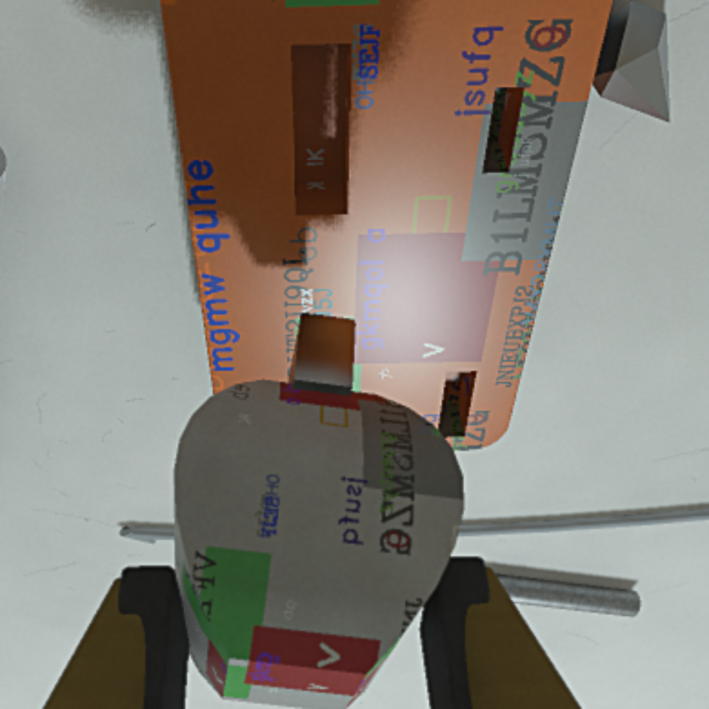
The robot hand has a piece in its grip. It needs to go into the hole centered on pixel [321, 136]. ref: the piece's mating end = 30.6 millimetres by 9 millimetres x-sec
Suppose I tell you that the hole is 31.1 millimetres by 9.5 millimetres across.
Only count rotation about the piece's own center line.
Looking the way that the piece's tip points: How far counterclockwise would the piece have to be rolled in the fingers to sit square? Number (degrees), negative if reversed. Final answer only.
8
